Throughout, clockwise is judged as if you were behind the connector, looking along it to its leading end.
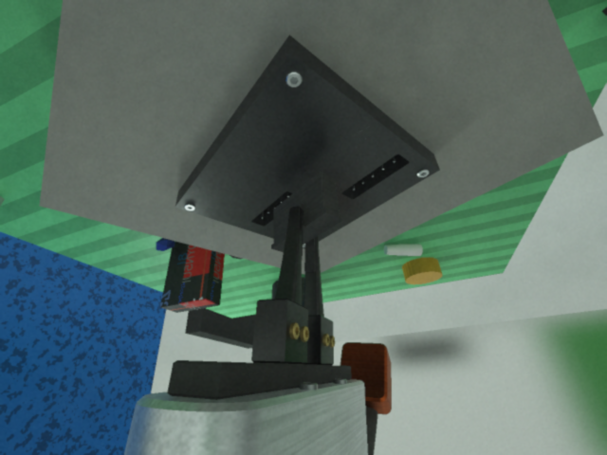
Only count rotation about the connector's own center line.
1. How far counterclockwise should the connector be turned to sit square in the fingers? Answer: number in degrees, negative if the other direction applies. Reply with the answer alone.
-29
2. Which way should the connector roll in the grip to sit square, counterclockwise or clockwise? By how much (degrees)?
clockwise, 29 degrees
